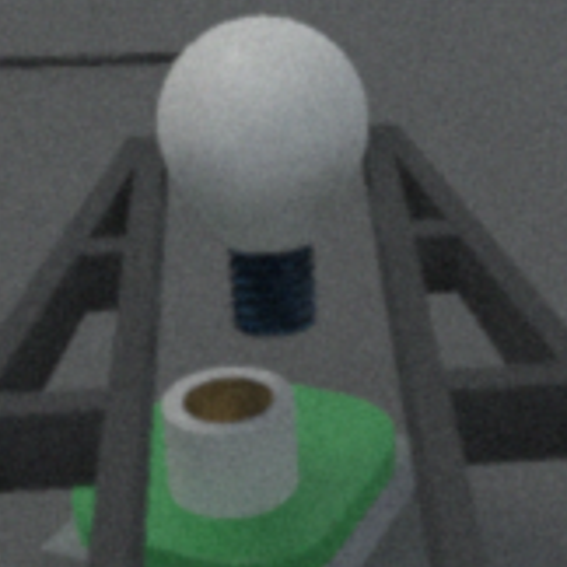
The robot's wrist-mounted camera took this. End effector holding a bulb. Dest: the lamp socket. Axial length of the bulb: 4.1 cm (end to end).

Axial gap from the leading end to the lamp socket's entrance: 11 mm
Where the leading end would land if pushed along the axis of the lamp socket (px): [279, 396]
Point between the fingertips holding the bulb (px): [264, 153]
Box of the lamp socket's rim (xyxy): [181, 376, 275, 424]
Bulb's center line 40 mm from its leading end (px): [257, 28]
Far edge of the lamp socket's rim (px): [227, 376]
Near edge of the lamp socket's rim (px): [229, 424]
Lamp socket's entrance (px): [228, 399]
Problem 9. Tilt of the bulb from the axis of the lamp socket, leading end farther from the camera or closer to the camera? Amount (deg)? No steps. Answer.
Closer, 7 degrees
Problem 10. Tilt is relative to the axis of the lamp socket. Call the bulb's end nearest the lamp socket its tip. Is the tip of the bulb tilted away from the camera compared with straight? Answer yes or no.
no
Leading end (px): [275, 323]
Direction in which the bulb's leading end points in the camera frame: [0.05, 0.97, 0.25]
